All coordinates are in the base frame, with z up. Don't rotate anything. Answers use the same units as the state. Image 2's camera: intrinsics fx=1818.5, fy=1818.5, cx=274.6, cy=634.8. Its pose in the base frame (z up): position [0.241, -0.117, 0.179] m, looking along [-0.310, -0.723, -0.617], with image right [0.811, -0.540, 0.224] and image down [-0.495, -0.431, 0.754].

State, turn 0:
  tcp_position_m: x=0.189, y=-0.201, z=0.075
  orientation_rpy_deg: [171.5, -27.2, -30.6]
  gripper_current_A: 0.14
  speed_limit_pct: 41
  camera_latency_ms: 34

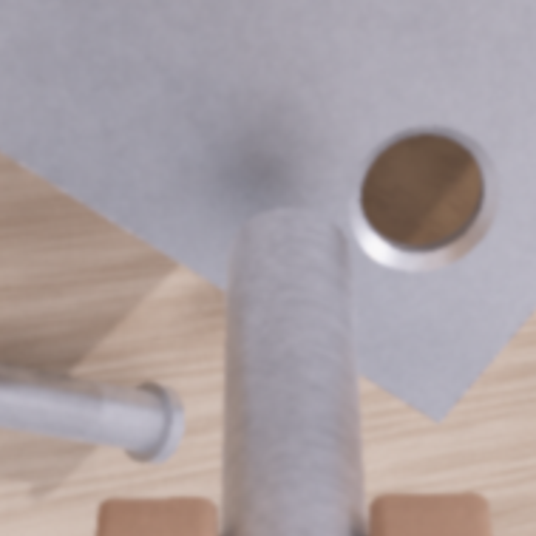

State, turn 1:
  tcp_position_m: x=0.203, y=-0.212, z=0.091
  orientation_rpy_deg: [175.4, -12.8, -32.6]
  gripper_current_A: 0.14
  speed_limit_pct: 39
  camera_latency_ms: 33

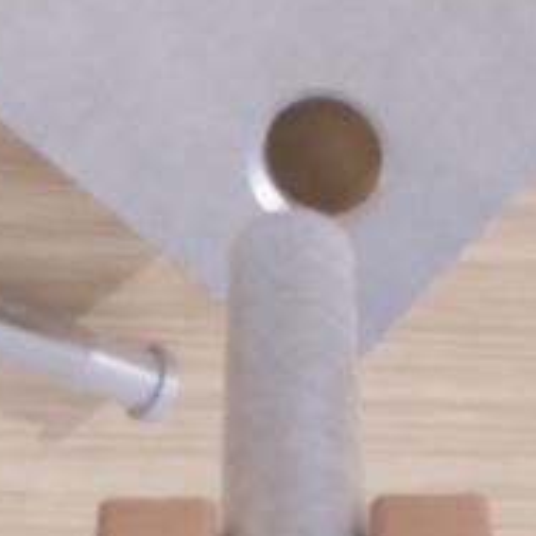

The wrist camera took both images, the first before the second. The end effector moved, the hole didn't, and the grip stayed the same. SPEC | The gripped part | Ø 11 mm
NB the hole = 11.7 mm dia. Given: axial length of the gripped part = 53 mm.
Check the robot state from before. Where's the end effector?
x=0.203, y=-0.212, z=0.091
